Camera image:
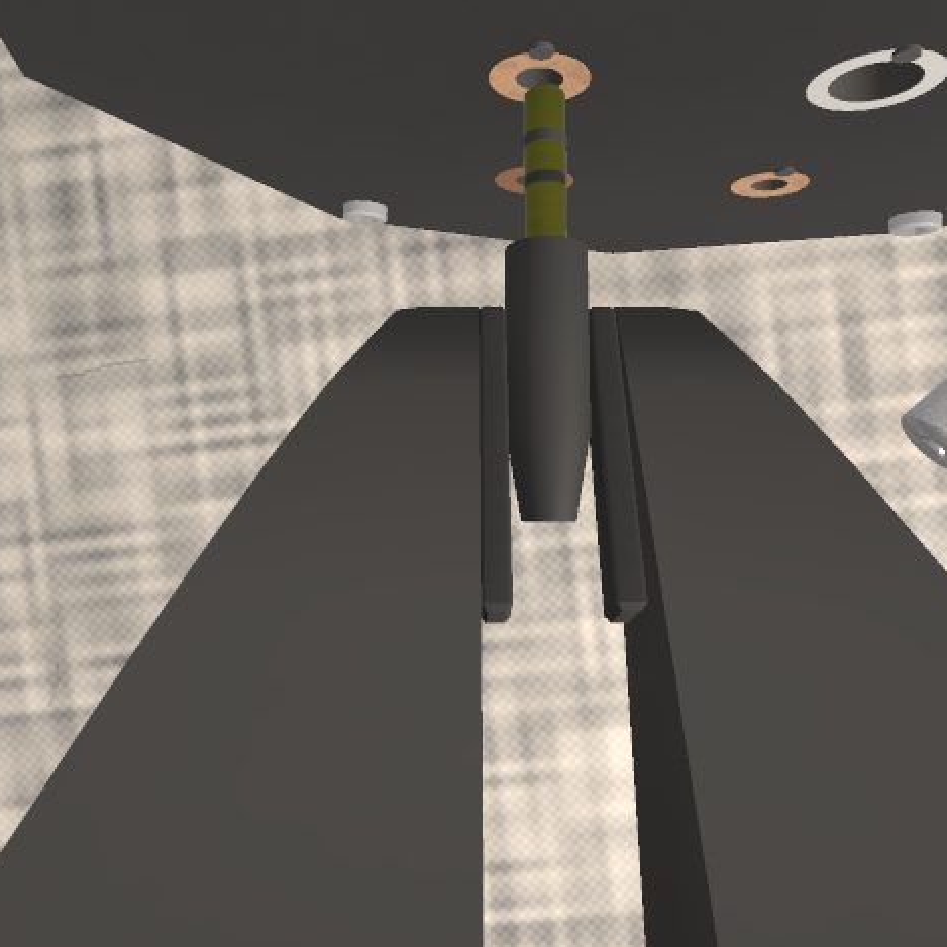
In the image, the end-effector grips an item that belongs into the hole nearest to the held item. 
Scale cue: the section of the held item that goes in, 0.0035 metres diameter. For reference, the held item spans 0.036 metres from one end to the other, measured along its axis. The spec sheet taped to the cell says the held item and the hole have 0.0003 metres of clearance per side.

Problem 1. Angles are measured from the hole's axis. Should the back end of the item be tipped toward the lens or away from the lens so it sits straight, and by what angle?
Away from the lens, 5°
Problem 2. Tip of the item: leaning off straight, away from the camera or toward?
Away
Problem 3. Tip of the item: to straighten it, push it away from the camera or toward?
Toward
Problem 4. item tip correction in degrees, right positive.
2
